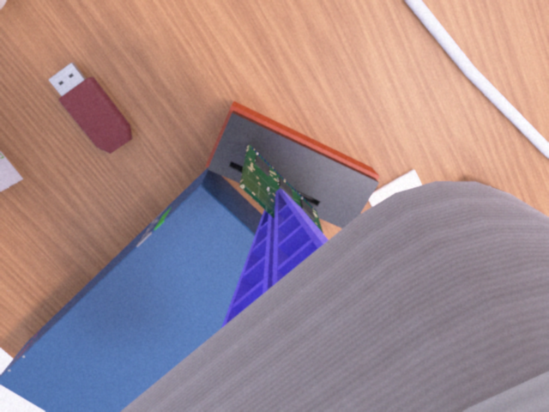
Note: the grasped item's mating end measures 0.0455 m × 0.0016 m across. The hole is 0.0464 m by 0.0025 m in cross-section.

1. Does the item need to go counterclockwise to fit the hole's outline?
Yes
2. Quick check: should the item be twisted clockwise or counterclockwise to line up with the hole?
counterclockwise
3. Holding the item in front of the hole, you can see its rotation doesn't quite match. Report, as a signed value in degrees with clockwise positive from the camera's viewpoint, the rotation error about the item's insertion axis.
+20.3 degrees
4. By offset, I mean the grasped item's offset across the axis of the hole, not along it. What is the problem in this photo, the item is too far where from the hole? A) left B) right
B
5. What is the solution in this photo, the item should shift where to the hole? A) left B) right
A
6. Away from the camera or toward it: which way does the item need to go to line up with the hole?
away
